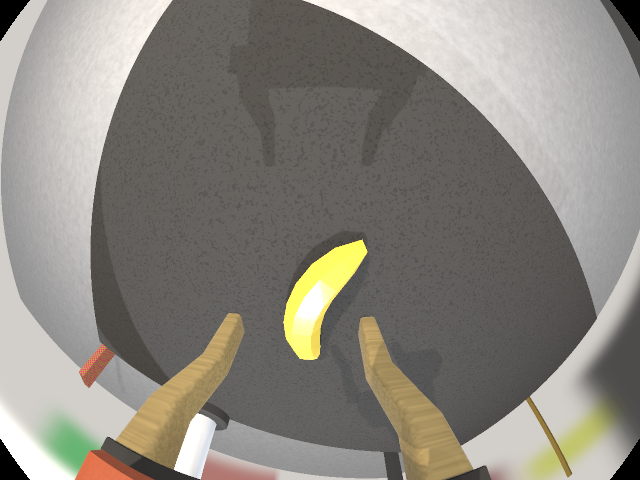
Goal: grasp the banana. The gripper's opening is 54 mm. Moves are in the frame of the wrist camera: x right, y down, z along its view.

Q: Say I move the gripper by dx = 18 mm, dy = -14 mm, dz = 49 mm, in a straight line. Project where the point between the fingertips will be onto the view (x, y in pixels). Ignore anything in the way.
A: [333, 279]

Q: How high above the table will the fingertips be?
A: 45 mm

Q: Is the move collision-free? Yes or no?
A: Yes
